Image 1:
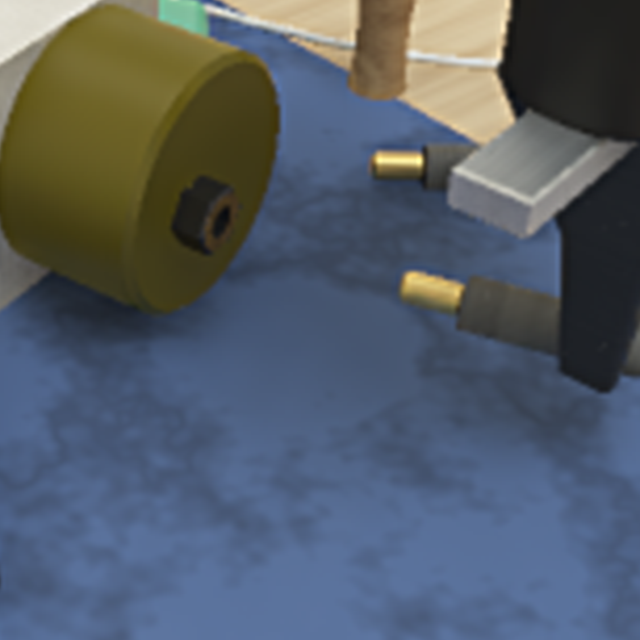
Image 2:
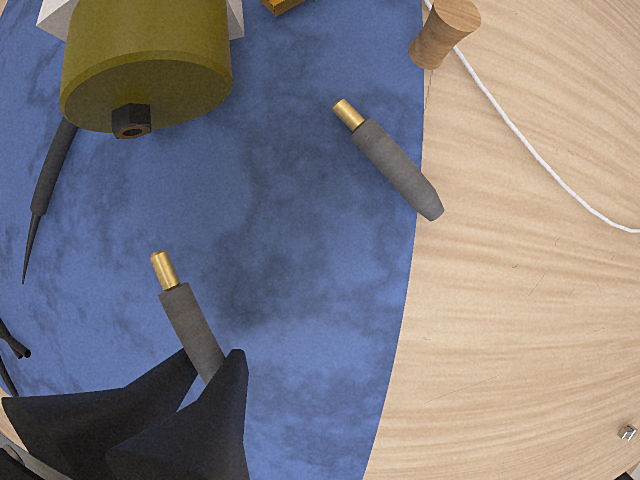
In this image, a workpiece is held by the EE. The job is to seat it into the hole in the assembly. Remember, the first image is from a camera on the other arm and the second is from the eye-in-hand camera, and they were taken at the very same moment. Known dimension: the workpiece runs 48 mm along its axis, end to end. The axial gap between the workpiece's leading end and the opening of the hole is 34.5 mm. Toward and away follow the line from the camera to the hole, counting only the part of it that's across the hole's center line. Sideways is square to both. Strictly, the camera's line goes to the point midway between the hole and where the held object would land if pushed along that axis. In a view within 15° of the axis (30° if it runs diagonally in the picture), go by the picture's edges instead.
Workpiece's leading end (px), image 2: (157, 251)

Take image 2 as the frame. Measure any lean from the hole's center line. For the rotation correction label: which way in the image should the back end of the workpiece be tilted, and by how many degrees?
Left, 10°

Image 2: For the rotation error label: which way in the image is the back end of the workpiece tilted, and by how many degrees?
Right, 10°
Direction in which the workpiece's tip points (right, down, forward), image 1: [-0.92, -0.27, 0.28]
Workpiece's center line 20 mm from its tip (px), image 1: (517, 316)
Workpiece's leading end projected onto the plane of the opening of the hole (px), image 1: (230, 215)
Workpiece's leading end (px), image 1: (401, 285)

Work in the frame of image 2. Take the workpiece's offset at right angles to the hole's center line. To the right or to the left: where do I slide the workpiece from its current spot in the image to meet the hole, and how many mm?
To the left, 2.4 mm
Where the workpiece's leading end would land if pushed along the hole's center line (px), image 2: (140, 129)
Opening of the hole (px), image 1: (221, 222)
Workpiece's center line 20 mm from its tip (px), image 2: (186, 318)
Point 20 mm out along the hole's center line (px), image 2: (139, 201)
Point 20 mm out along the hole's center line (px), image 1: (319, 262)
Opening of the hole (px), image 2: (132, 132)

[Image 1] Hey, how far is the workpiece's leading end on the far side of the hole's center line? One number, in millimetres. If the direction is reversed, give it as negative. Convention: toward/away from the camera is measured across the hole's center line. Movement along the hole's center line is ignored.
2.3

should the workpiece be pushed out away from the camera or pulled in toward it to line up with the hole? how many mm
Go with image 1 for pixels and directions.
pulled in toward the camera, 2.3 mm

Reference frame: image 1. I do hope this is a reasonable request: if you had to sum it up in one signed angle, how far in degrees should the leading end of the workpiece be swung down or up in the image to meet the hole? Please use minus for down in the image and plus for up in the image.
+7°
